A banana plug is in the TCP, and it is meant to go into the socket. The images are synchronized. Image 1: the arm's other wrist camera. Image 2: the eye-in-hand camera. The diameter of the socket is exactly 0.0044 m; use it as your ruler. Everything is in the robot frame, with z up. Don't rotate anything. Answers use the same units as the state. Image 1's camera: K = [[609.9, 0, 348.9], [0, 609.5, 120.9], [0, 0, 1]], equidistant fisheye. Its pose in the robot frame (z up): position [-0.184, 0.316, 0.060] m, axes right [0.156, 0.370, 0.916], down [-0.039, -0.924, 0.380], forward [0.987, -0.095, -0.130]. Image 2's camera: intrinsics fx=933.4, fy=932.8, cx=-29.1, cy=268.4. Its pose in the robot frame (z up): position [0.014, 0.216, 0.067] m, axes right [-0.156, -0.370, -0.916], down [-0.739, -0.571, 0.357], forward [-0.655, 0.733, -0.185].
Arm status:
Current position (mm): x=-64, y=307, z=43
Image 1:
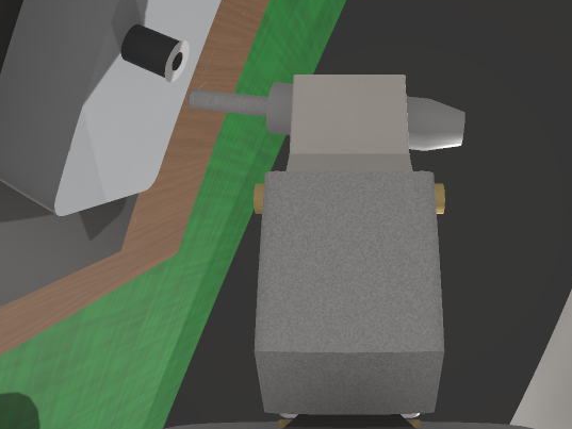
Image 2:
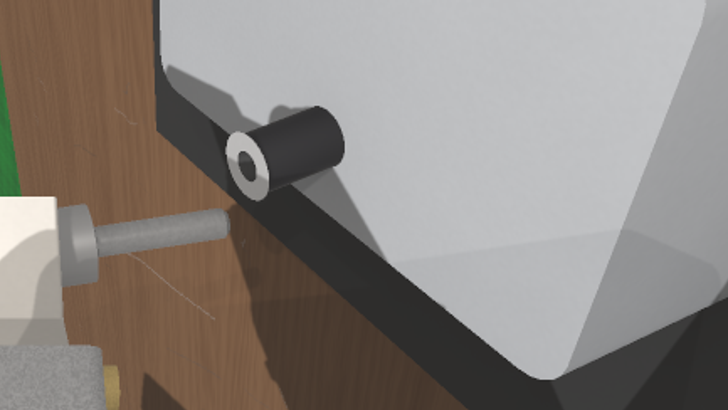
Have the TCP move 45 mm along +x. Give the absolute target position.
x=-19, y=307, z=43
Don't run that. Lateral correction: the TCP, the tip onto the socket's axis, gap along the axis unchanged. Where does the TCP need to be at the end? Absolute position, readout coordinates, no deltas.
x=-61, y=313, z=43
